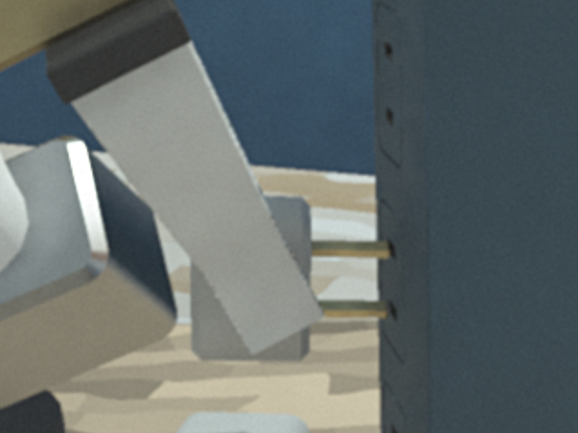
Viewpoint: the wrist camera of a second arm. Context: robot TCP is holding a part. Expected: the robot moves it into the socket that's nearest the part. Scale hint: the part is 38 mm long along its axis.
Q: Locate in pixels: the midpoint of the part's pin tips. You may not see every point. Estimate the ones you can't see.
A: (388, 279)
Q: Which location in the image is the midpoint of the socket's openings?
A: (392, 280)
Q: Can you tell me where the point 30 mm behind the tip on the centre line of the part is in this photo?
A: (236, 277)
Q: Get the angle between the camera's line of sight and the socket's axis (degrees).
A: 79°
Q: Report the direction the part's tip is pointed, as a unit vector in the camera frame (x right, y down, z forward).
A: [0.99, 0.01, 0.17]
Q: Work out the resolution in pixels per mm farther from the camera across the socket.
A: 0.9
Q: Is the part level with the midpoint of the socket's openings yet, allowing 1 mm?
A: Yes
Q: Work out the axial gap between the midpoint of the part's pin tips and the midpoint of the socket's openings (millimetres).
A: 0.8 mm
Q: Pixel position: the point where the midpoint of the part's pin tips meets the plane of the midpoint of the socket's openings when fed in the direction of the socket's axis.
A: (392, 279)
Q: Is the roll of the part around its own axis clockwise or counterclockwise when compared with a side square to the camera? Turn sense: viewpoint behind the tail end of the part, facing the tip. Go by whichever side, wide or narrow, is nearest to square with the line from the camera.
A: Clockwise
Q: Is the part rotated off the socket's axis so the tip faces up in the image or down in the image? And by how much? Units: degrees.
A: Down, 5°
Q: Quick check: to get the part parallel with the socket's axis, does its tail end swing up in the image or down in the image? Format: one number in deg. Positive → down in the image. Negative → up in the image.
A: +5
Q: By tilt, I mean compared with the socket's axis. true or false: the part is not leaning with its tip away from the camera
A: true
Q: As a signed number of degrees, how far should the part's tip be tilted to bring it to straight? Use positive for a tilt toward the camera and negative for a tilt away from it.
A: -7°
